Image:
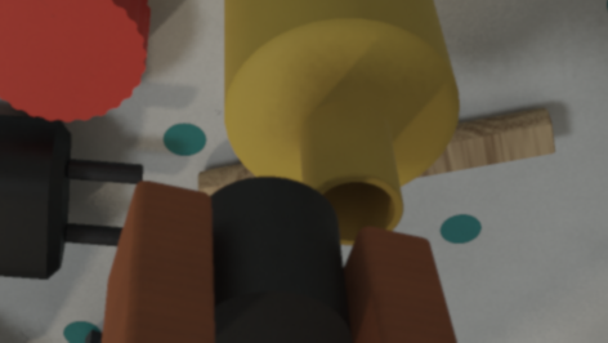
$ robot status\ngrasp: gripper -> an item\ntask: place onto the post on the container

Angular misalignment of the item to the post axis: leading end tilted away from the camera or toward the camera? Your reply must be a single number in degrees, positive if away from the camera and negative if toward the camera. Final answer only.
0

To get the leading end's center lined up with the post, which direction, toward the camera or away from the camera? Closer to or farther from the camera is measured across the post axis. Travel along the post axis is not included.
away

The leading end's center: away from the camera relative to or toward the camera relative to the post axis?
toward

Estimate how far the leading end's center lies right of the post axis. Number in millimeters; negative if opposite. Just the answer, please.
-13.0

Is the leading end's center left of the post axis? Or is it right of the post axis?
left
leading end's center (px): [265, 228]
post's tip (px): [354, 211]
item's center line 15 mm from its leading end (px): [269, 312]
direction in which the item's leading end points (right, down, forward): [0.01, -0.55, 0.84]
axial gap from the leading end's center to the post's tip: 7.9 mm
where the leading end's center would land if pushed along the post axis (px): [264, 189]
